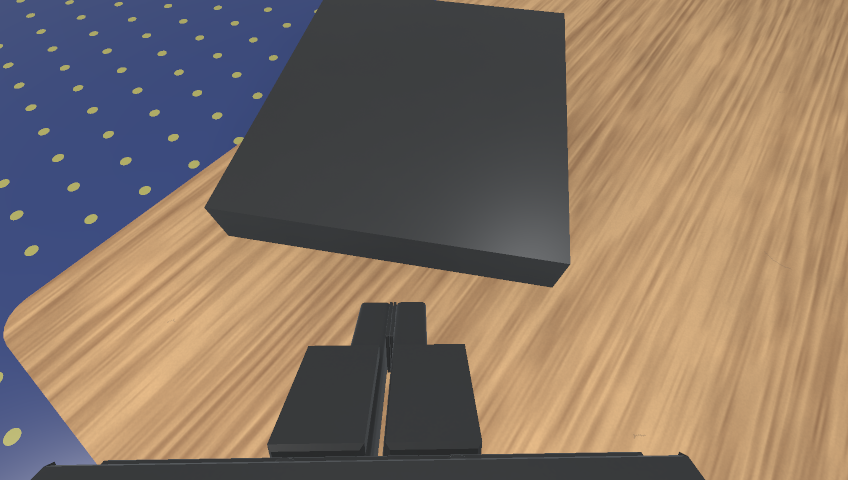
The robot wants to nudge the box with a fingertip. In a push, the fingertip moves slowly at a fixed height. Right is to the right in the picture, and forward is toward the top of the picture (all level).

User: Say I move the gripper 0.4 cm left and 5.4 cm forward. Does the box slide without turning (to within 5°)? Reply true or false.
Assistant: true
